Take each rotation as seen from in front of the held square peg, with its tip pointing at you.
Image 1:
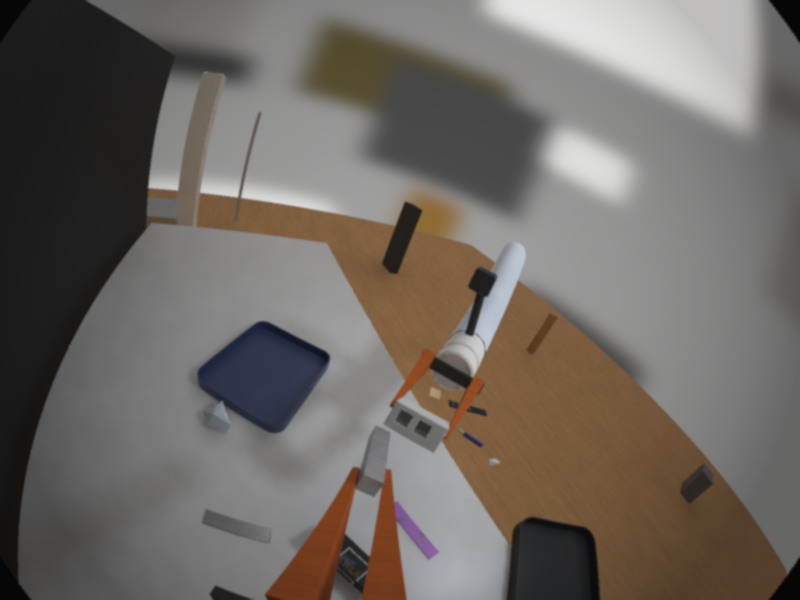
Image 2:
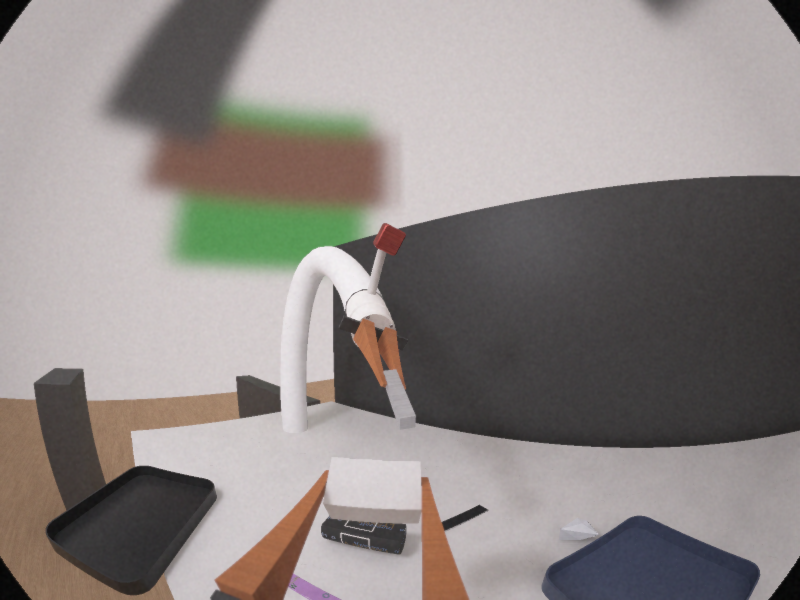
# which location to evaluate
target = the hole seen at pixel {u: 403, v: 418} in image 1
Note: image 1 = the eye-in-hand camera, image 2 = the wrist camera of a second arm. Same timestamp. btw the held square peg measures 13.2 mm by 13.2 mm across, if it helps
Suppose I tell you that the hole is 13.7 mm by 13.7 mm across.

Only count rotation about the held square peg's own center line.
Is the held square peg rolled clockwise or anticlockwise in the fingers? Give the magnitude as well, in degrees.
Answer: 27° anticlockwise
